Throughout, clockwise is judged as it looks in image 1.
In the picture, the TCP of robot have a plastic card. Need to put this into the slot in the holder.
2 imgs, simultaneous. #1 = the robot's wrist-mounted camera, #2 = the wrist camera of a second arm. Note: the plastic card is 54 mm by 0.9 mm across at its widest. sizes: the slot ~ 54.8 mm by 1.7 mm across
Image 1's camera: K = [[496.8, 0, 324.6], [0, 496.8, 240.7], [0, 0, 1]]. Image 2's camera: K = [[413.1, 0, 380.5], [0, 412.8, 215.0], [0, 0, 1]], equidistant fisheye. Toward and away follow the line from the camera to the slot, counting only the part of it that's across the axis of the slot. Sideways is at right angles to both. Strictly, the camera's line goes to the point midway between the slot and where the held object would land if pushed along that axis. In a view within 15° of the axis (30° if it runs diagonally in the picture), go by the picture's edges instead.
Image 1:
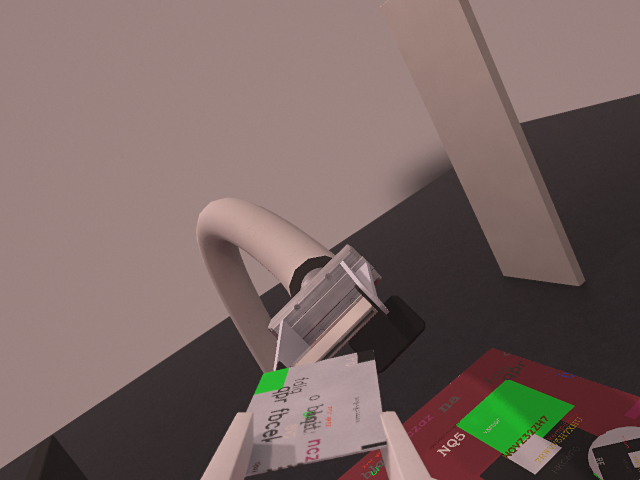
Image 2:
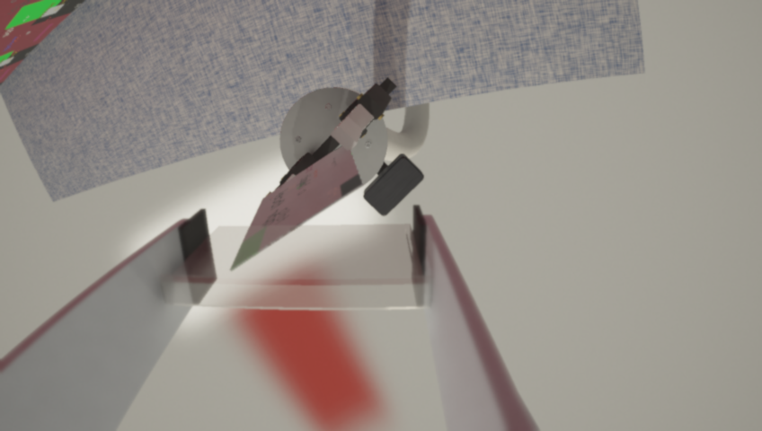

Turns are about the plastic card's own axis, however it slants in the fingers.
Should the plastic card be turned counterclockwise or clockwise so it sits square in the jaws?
Clockwise

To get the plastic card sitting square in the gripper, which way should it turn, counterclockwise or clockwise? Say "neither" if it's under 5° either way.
Clockwise
